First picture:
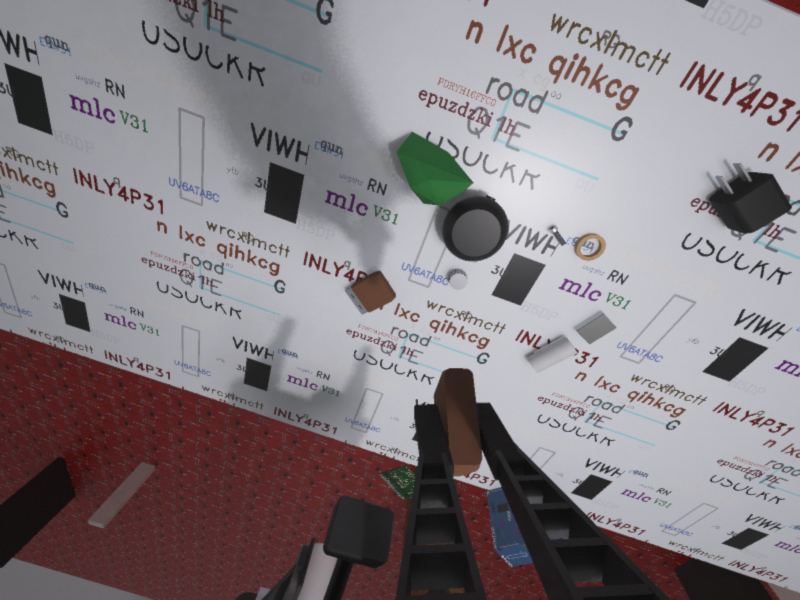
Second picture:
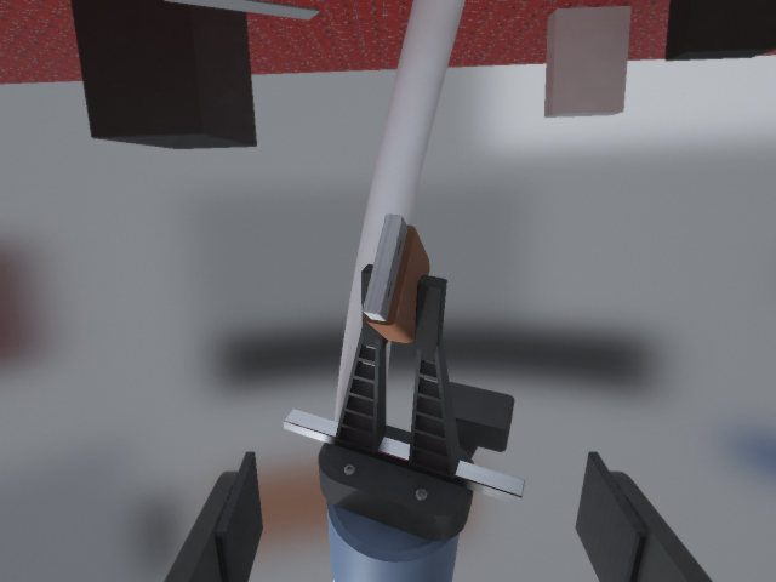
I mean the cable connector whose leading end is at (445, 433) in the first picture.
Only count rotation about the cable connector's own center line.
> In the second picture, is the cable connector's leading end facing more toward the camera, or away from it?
toward
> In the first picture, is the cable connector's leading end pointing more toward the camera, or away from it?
away
